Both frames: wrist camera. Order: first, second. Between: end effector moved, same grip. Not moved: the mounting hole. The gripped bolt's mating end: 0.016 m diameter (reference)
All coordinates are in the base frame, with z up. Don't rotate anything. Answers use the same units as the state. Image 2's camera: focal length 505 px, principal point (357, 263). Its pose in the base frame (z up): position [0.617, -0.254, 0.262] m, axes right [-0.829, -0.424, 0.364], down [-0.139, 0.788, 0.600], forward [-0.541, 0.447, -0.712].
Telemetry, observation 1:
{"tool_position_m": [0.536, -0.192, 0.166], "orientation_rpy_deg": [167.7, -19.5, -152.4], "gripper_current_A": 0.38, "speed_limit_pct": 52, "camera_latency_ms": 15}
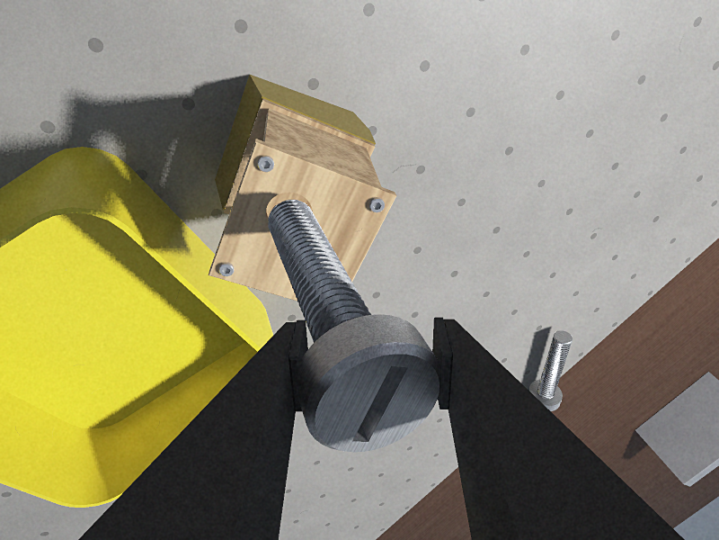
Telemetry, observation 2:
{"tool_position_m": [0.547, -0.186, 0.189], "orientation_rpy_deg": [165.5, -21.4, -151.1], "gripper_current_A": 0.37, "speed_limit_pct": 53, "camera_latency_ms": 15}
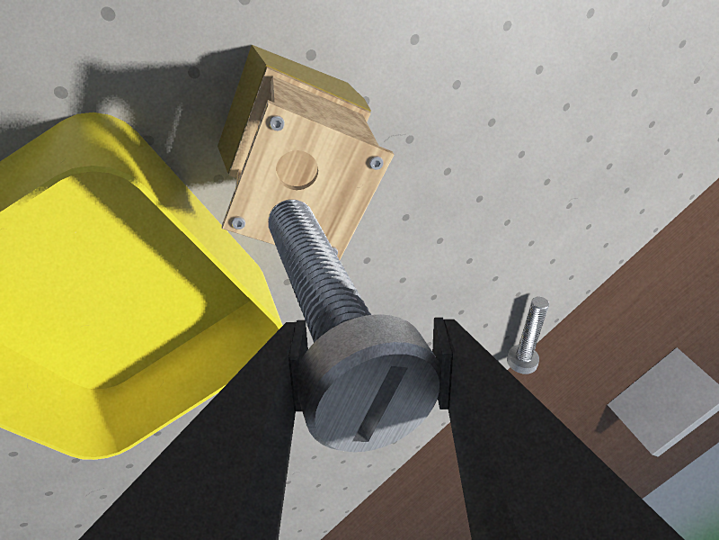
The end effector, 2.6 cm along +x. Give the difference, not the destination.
[0.026, 0.000, 0.000]

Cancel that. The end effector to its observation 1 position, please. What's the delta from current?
[-0.011, -0.006, -0.023]
